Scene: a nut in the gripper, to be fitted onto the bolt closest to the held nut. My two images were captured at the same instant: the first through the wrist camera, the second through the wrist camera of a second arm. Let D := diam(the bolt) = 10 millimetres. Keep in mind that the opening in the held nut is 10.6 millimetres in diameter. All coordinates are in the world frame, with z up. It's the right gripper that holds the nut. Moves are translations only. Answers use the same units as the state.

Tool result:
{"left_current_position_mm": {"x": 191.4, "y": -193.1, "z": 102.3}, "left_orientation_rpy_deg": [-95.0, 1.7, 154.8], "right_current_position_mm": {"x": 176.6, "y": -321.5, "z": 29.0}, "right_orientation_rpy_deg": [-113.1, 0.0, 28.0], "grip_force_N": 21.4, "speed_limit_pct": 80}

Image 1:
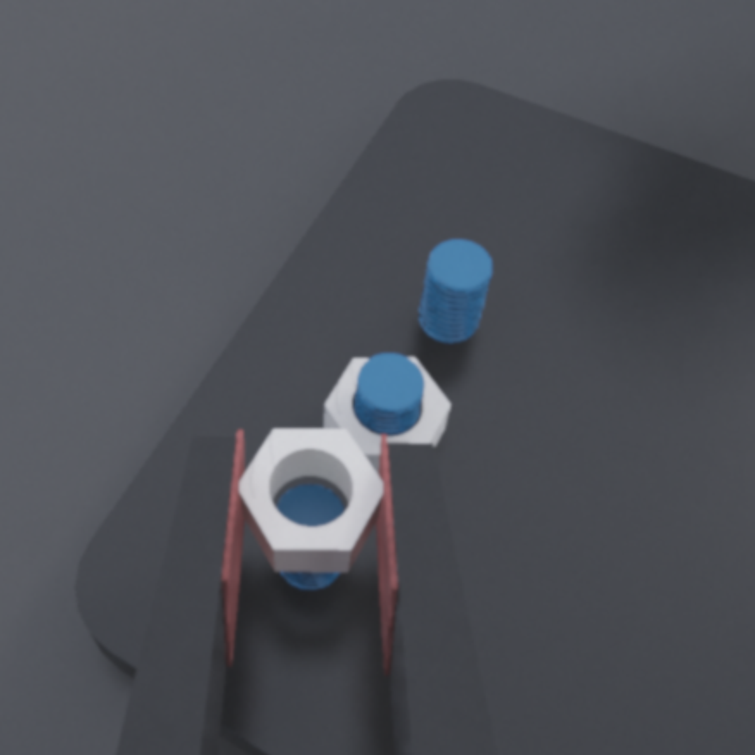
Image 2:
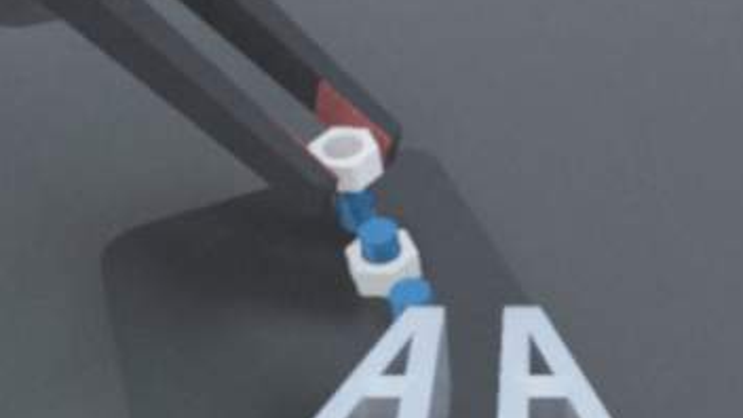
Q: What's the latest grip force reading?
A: 21.4 N
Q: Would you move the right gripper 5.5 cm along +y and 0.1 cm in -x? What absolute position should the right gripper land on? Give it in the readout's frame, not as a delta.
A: {"x": 175.6, "y": -266.5, "z": 29.0}
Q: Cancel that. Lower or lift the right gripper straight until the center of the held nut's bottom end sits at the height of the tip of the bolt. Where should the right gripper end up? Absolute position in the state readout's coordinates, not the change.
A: {"x": 176.6, "y": -321.5, "z": 27.6}
